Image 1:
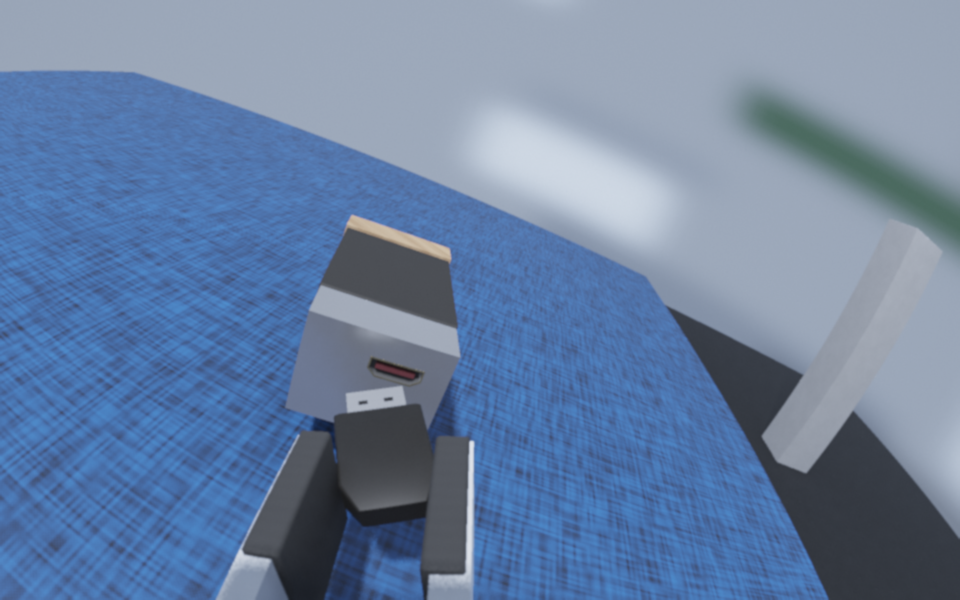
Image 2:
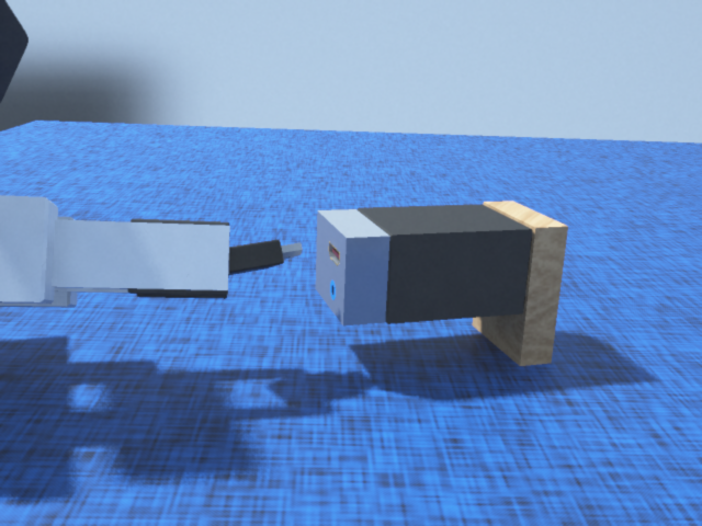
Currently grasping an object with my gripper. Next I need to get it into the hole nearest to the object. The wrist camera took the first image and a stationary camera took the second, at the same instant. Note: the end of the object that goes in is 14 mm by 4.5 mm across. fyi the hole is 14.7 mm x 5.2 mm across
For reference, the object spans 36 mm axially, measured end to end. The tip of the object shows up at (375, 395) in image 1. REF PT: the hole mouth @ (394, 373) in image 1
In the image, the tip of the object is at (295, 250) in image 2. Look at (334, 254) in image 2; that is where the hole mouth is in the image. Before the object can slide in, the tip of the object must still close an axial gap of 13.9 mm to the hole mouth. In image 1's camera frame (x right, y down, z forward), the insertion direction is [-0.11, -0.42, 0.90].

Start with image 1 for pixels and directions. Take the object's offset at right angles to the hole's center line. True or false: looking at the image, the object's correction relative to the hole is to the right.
True
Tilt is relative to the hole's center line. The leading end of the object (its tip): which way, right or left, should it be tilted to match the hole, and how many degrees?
Right, 10.2°
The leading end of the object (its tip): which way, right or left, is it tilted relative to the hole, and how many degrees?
Left, 10.2°
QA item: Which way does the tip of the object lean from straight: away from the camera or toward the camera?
The tip leans 5.6° toward the camera.
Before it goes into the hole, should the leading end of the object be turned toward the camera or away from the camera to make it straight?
away
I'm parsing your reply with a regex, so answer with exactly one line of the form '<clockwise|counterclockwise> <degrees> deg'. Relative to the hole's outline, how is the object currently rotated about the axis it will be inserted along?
counterclockwise 22.2 deg
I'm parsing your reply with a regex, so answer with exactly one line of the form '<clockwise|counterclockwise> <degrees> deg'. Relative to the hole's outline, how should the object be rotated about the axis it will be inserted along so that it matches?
clockwise 22.2 deg
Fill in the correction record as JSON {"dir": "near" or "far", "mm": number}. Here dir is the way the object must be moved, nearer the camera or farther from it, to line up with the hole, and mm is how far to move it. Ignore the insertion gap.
{"dir": "far", "mm": 1.7}
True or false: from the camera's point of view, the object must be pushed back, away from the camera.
True
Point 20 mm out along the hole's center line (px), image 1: (391, 418)
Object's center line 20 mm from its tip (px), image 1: (384, 456)
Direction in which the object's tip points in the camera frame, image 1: [-0.26, -0.52, 0.81]
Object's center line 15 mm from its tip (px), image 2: (258, 256)
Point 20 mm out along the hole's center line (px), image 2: (282, 256)
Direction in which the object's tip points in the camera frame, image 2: [0.89, -0.16, 0.44]
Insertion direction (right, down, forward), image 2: [0.96, -0.05, 0.28]
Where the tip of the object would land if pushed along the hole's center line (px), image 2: (330, 248)
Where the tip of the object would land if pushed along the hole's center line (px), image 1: (378, 365)
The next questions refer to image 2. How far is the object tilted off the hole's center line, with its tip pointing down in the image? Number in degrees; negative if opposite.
-6.3
